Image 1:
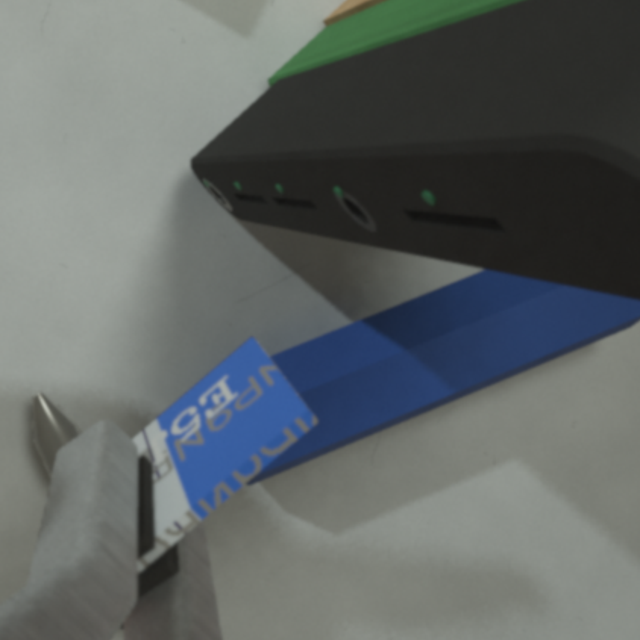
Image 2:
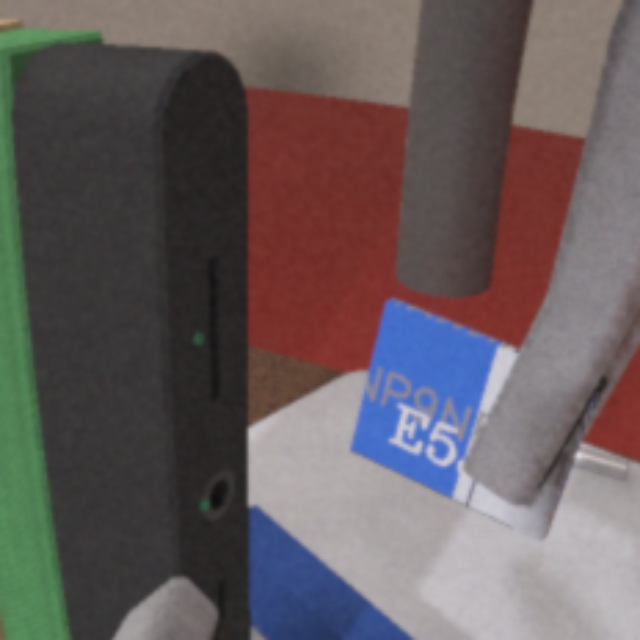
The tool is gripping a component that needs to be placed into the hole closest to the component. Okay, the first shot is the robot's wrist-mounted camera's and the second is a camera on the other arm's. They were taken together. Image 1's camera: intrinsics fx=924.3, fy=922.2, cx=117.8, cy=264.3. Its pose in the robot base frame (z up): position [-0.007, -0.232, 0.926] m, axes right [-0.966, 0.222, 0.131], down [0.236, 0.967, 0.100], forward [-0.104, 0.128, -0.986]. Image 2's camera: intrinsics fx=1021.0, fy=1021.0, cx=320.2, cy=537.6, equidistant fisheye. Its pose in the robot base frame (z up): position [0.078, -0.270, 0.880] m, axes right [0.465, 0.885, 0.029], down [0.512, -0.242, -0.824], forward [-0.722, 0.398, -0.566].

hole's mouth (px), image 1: (449, 220)
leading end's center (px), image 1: (282, 374)
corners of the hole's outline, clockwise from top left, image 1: (401, 209), (495, 218), (508, 234), (412, 222)
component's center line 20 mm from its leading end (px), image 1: (162, 476)
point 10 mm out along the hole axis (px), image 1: (391, 274)
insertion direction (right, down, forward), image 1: [0.74, -0.67, 0.03]
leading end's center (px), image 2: (370, 376)
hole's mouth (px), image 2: (215, 330)
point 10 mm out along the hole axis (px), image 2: (266, 344)
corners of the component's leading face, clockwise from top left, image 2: (385, 300), (392, 298), (356, 446), (349, 450)
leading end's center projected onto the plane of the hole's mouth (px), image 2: (214, 330)
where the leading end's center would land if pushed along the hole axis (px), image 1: (449, 220)
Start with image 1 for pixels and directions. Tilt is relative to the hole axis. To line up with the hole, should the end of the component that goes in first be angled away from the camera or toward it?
away
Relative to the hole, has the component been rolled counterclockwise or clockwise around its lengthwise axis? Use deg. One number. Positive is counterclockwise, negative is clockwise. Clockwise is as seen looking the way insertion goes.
-7
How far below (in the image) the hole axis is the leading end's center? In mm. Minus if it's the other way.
0.0
